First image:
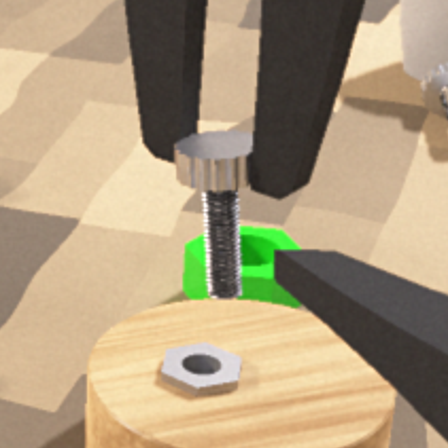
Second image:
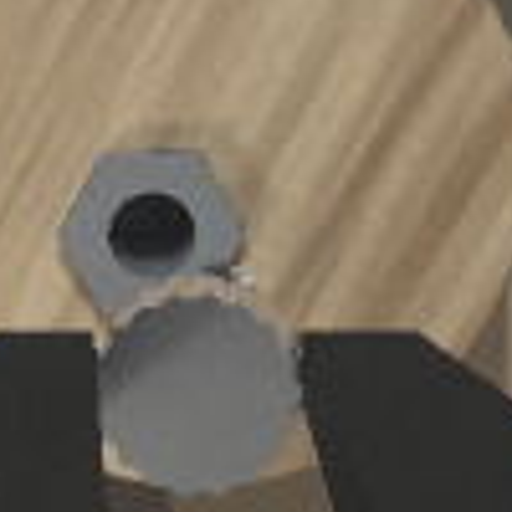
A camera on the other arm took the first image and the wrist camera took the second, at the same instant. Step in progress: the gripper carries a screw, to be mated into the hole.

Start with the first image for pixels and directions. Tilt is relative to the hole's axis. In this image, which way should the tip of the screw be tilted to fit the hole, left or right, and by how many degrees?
Left, 5.4 degrees
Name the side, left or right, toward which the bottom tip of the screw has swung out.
right
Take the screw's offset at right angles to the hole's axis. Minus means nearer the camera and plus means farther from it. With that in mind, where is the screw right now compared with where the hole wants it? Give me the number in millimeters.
-3.0 mm
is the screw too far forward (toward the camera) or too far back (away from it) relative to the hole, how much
too far forward, 3.0 mm
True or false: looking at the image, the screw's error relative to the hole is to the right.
True
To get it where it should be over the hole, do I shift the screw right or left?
left
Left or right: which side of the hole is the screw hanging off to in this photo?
right
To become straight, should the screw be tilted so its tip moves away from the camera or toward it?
It should be tilted so its tip moves away from the camera.
